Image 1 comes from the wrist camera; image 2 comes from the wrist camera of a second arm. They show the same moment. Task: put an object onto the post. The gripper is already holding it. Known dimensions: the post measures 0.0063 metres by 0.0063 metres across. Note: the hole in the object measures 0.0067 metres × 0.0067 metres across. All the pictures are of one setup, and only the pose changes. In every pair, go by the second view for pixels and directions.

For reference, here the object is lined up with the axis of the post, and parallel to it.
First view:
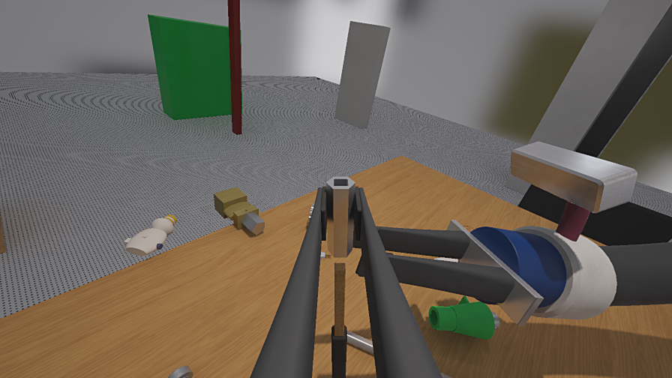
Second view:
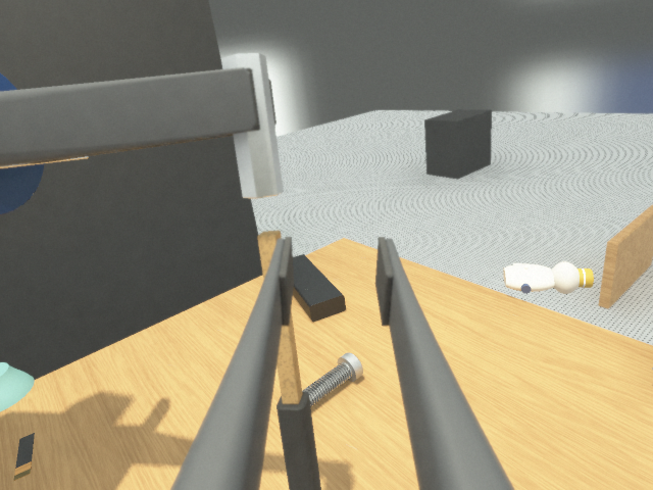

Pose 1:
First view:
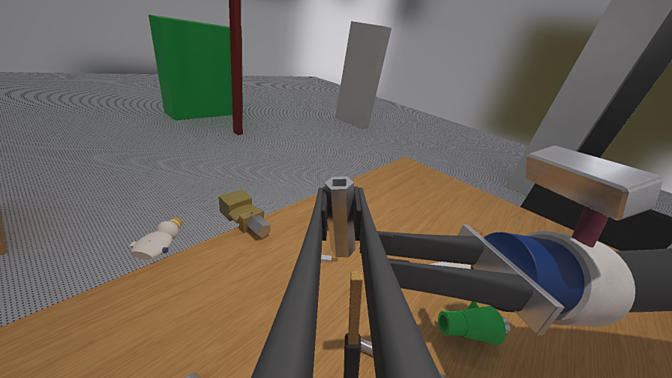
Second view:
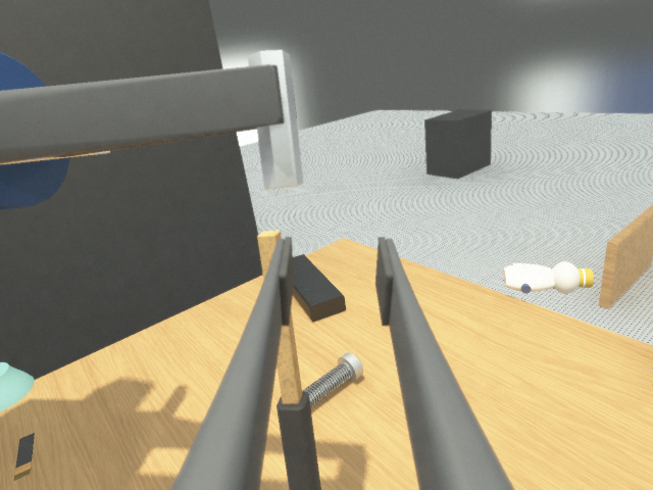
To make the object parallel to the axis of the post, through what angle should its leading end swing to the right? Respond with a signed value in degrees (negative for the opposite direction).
1
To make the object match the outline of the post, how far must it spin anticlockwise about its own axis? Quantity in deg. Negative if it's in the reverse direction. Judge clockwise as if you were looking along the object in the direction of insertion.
5
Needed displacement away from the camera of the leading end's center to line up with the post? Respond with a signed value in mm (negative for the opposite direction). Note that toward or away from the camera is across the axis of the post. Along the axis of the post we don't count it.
-5.7
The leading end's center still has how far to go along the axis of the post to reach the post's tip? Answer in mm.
14.0 mm

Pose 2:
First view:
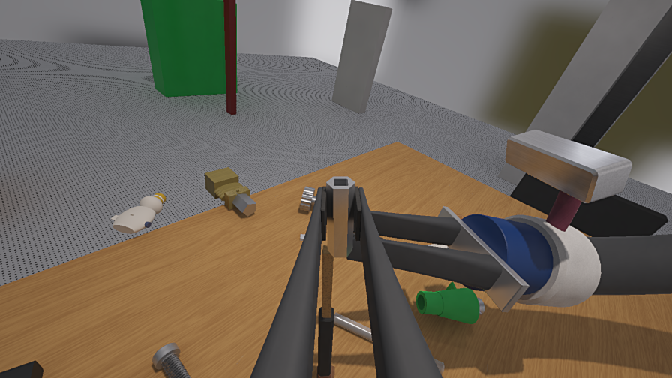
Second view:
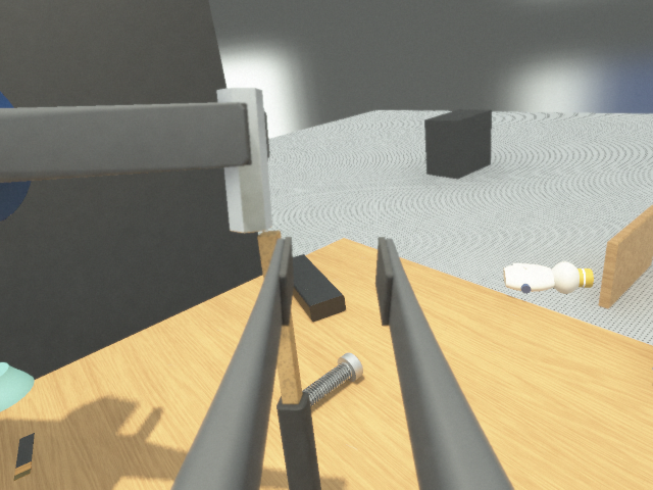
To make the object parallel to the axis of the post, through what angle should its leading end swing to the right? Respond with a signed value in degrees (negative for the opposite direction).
4
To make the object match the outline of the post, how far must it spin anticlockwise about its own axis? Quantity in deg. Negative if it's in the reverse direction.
0
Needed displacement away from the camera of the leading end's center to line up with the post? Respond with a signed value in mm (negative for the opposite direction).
4.9
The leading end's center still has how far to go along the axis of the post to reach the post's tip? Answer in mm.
3.1 mm

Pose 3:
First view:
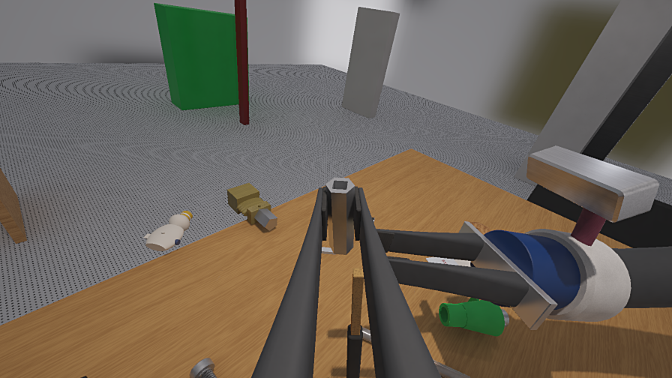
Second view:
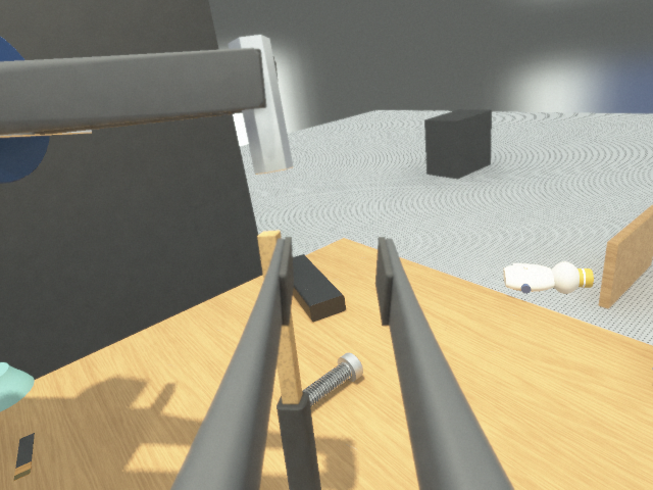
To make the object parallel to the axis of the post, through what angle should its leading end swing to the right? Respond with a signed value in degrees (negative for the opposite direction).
-3
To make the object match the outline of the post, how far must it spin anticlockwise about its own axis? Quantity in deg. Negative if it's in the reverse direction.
6
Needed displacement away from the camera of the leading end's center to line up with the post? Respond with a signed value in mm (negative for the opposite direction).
-9.1
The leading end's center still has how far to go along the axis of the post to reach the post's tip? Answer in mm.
19.3 mm

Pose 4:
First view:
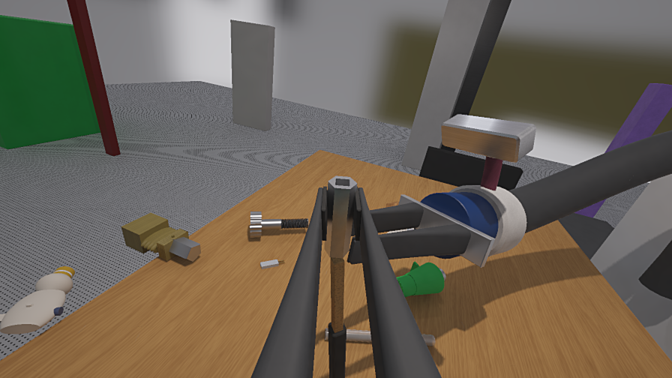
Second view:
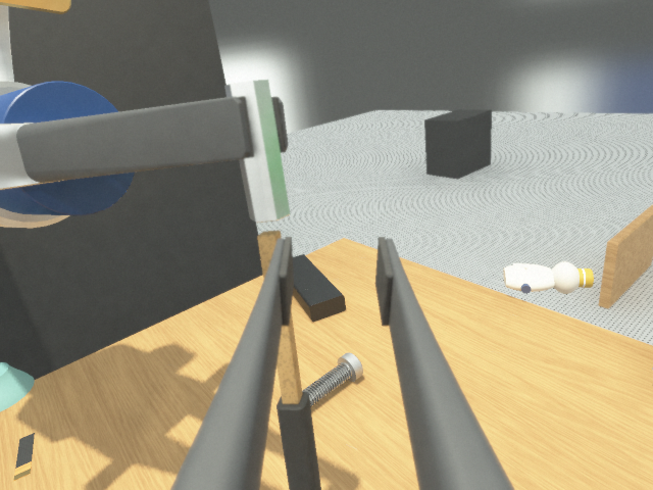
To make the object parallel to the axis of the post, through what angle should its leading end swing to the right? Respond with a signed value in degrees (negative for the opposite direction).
-2
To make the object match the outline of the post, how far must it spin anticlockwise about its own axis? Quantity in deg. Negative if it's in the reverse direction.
24
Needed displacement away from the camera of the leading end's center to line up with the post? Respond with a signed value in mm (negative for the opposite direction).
0.4
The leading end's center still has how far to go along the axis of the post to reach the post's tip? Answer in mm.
5.2 mm

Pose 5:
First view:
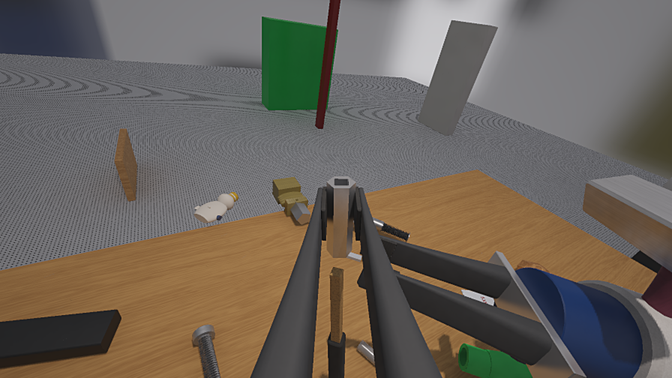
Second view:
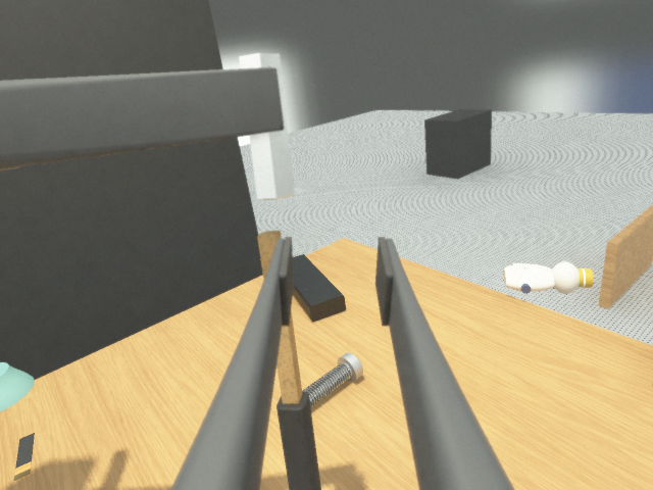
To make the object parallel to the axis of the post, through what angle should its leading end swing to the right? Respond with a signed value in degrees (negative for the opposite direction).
1
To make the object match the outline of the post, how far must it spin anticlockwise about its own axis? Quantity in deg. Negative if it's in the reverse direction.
-18
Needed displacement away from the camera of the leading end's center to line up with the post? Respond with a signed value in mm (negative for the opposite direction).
1.4
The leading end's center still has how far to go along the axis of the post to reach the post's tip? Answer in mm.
12.0 mm
